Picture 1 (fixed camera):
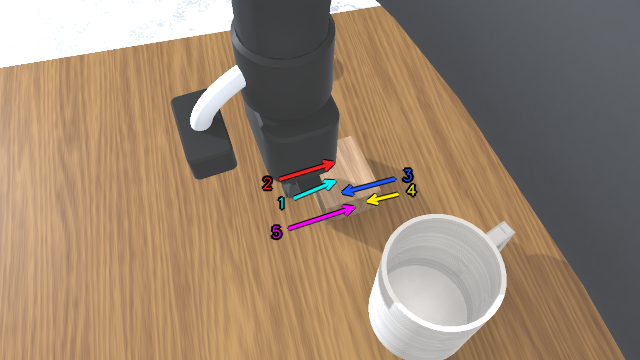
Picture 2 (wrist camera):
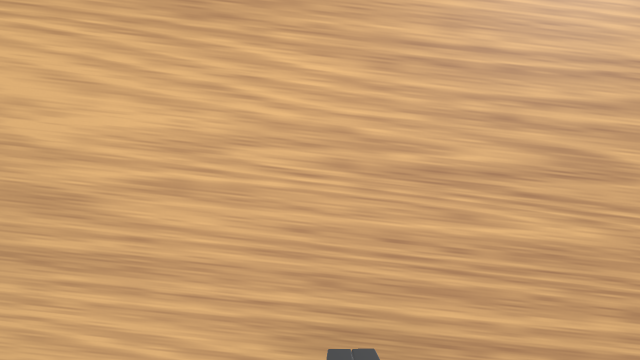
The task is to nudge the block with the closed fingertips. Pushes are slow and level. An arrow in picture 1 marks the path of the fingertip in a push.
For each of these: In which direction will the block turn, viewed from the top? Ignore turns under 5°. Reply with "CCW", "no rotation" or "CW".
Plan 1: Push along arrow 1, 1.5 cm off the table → no rotation
